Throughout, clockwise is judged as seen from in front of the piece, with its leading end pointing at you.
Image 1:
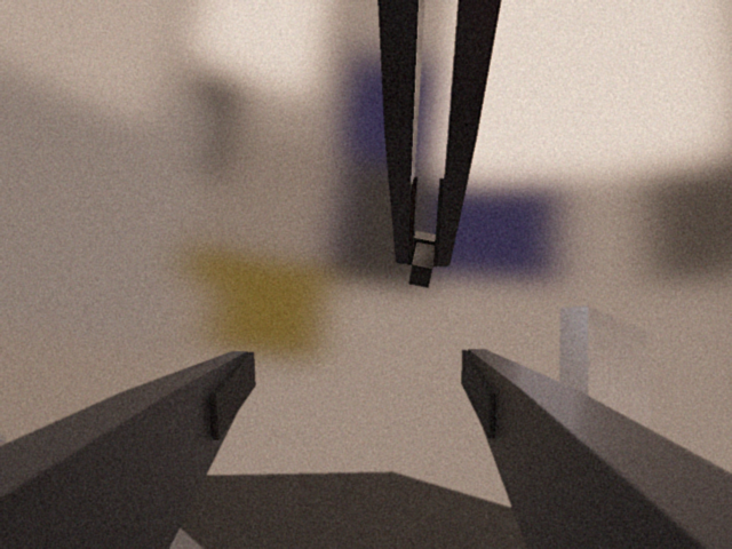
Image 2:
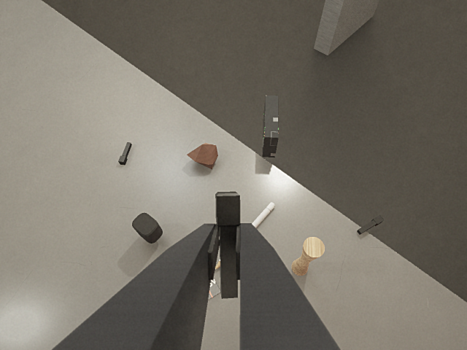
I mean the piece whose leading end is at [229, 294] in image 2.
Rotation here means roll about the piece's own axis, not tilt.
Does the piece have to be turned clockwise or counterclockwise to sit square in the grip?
Counterclockwise
